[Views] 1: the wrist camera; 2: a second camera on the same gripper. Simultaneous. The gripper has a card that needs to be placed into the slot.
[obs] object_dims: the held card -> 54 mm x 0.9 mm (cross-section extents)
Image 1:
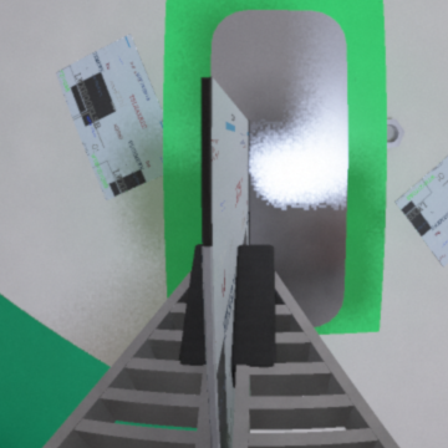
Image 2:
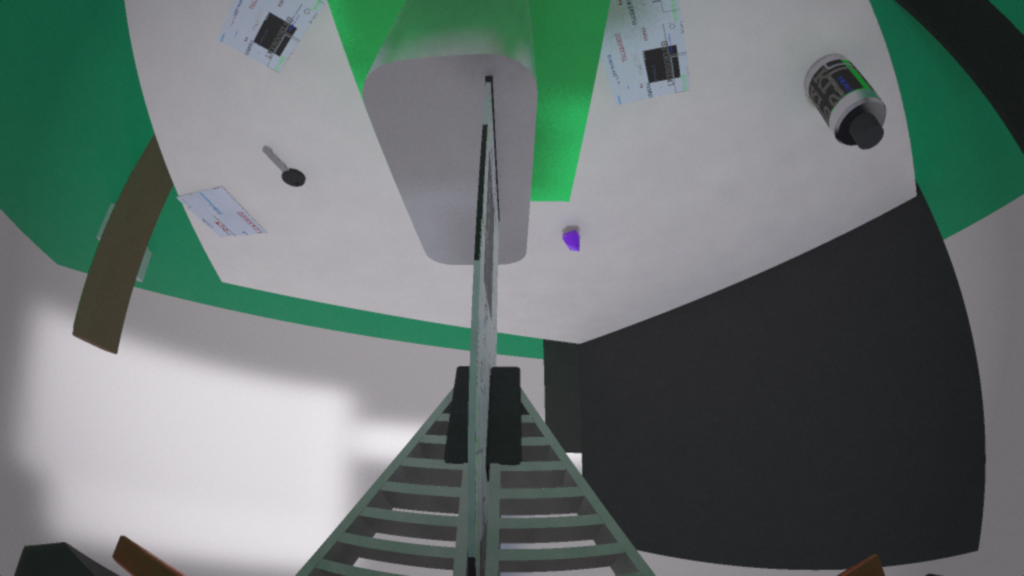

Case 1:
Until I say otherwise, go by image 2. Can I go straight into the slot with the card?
Yes. It's lined up and straight, so push it straight in.
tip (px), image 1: (246, 220)
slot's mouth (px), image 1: (247, 219)
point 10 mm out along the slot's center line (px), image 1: (245, 226)
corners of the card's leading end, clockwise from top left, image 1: (244, 126), (248, 126), (249, 308), (245, 308)
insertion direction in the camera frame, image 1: [0.00, -0.01, 1.00]
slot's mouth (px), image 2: (493, 163)
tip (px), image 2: (493, 168)
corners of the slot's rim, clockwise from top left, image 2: (485, 78), (492, 78), (499, 220), (494, 220)
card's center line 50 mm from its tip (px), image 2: (488, 371)
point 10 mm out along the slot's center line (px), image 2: (492, 194)
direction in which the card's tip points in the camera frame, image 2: [0.00, -0.92, 0.39]
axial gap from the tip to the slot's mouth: 1.7 mm
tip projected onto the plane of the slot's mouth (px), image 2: (493, 163)
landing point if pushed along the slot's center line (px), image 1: (247, 219)
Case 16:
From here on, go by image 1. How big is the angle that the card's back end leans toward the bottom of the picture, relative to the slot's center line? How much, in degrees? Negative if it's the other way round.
0.0
